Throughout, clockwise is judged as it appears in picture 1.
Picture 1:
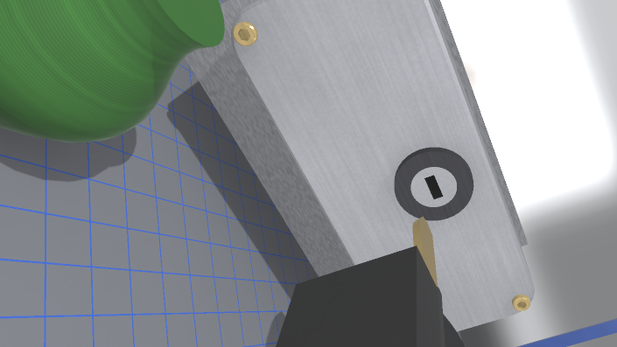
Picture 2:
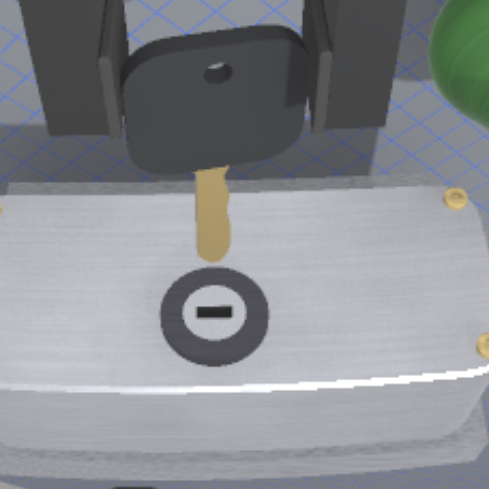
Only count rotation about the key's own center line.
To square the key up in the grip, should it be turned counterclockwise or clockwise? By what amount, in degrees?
Clockwise, 11 degrees
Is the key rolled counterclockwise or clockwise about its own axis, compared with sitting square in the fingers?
Counterclockwise
